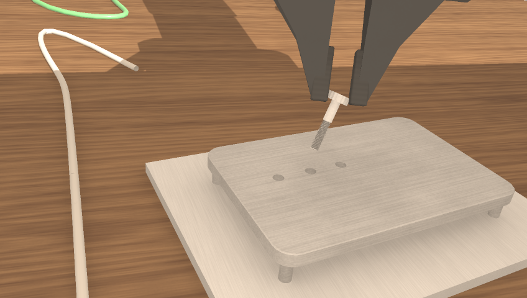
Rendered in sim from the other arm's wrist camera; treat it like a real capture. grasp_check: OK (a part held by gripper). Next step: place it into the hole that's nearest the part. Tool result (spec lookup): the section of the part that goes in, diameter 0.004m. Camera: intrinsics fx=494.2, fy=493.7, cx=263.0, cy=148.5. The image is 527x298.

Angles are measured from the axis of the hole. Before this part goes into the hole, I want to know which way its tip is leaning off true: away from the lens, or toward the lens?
Toward the lens
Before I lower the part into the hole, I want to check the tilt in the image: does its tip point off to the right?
No
